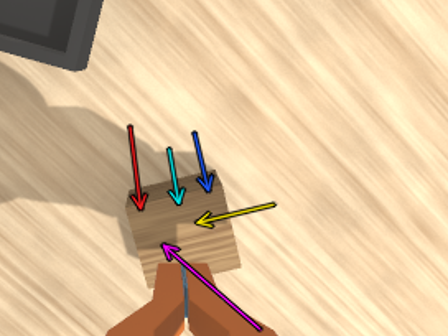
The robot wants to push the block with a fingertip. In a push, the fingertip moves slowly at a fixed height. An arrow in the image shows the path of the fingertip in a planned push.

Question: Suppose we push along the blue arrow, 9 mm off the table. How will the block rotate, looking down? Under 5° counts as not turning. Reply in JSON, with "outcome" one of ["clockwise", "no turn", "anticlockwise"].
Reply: {"outcome": "clockwise"}
